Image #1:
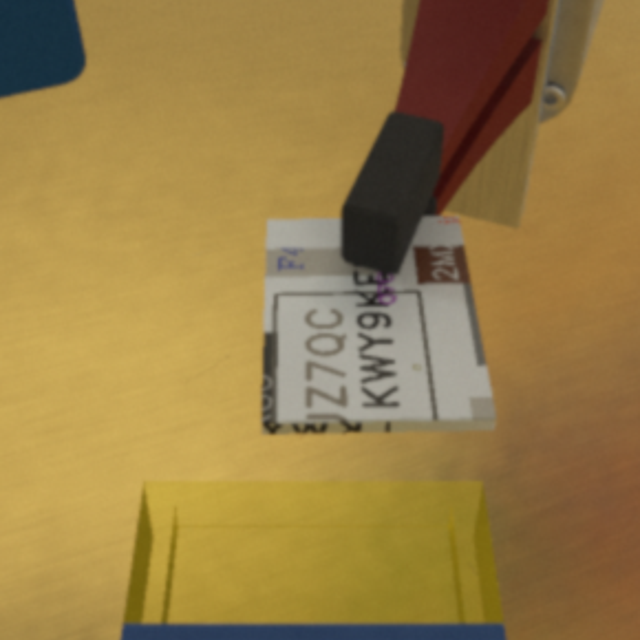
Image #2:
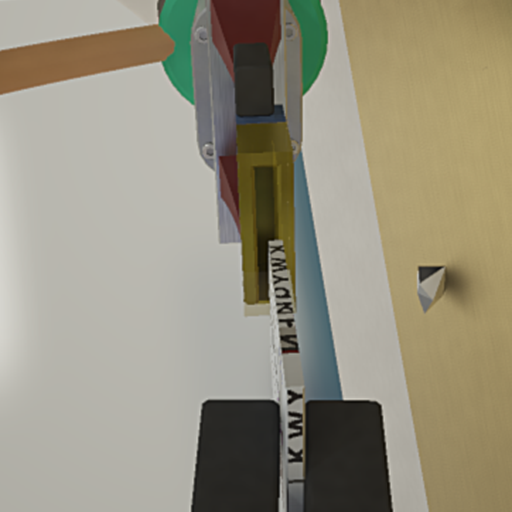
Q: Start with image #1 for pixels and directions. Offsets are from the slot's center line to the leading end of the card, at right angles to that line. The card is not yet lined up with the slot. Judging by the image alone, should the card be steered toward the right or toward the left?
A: Toward the left
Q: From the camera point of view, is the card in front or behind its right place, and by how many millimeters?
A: Behind, 1 mm
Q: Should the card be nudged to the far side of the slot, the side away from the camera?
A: No
